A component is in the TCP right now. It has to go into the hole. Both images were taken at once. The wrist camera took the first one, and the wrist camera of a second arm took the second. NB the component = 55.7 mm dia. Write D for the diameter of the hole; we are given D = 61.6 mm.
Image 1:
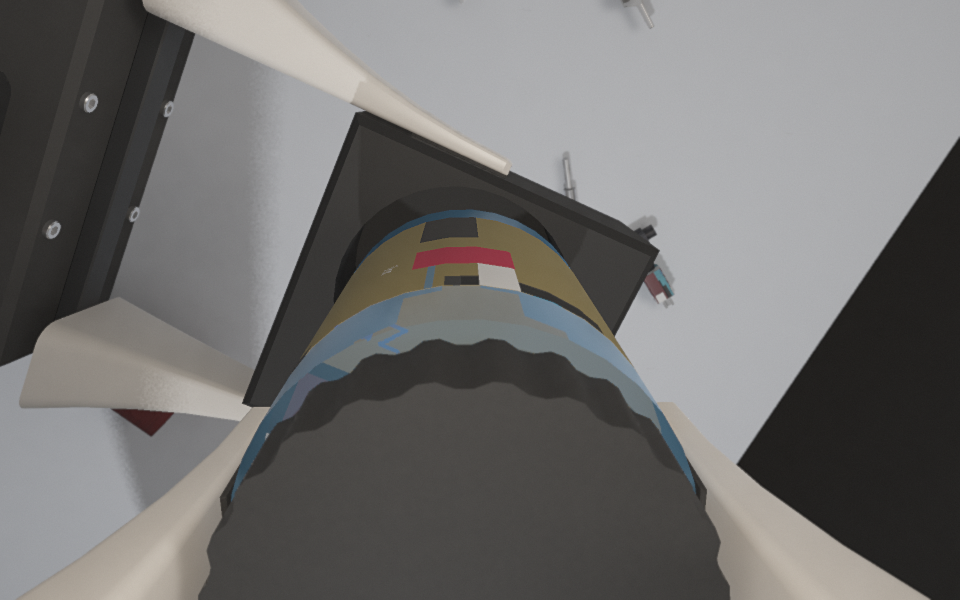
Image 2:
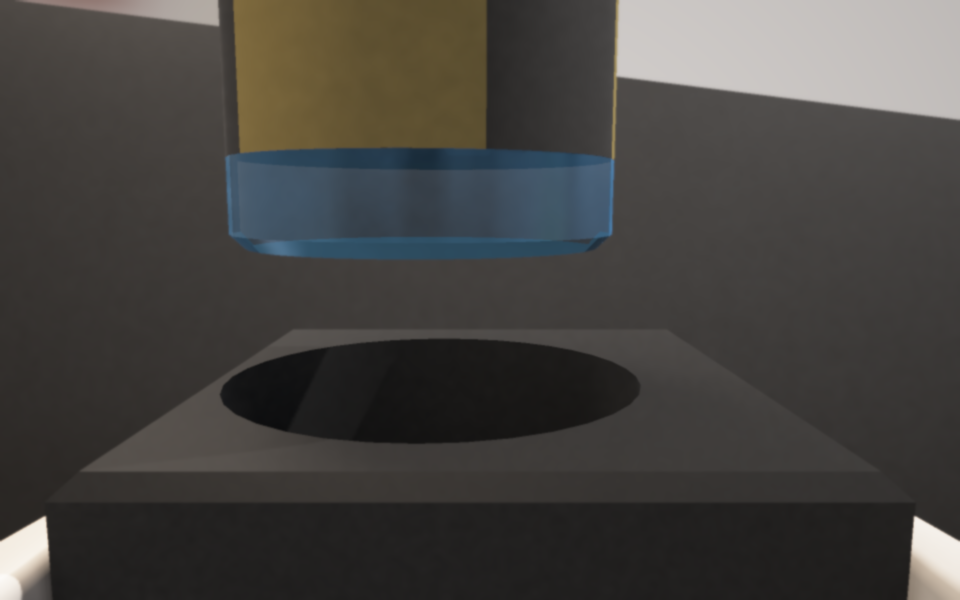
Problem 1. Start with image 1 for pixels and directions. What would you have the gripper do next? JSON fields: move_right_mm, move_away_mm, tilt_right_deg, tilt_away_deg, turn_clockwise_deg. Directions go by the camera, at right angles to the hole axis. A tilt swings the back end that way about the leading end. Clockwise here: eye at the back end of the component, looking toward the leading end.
{"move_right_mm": -2.4, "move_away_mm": 0.5, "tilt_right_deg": 0, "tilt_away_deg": 0, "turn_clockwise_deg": 0}
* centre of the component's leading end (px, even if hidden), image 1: (464, 328)
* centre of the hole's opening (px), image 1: (453, 306)
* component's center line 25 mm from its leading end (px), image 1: (464, 368)
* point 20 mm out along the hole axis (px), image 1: (453, 331)
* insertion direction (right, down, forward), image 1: [-0.03, -0.27, 0.96]
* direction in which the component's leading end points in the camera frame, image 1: [-0.02, -0.27, 0.96]
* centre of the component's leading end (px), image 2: (424, 245)
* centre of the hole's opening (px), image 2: (434, 376)
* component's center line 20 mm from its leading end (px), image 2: (423, 110)
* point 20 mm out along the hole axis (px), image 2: (433, 245)
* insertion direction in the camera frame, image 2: [0.00, 0.99, 0.13]
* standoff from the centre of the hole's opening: 19.8 mm
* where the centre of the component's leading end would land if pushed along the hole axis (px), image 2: (425, 373)
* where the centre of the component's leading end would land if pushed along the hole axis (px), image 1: (463, 304)
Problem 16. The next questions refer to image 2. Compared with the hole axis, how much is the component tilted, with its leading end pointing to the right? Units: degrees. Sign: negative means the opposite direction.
0
